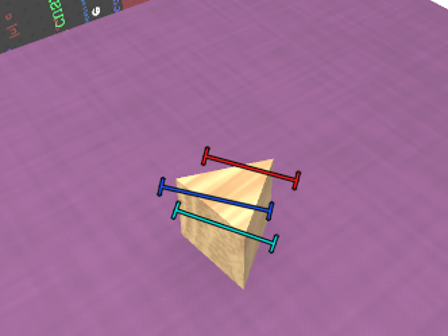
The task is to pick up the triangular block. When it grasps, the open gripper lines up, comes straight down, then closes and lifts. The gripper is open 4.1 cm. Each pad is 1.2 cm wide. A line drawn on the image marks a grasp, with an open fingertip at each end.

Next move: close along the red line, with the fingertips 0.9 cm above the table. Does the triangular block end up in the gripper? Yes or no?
No
